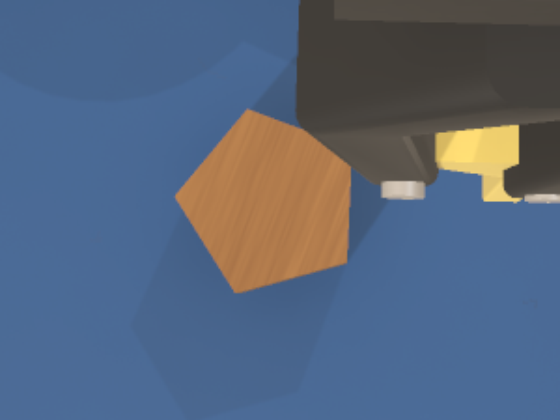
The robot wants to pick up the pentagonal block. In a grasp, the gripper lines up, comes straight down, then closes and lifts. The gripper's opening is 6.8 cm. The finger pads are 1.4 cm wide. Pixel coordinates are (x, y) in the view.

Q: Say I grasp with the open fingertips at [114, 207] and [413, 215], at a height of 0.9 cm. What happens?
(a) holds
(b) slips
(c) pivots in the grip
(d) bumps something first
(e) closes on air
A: a
